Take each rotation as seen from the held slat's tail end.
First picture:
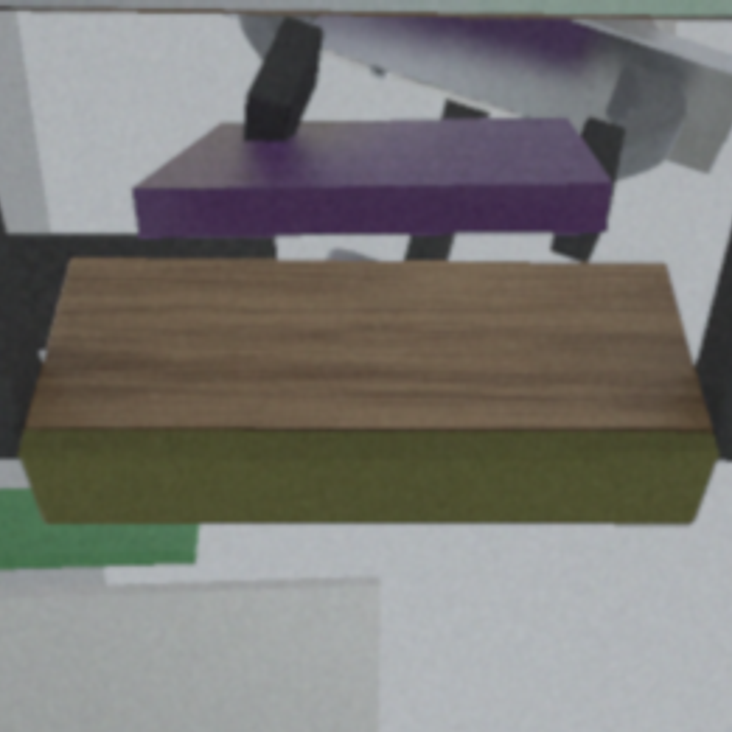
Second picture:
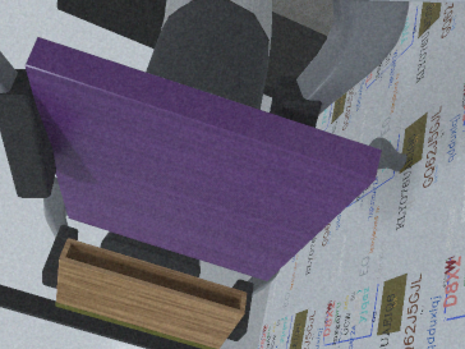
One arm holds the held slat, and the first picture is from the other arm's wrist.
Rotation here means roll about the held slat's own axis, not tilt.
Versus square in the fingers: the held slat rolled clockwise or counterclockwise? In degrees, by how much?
Clockwise, 17°
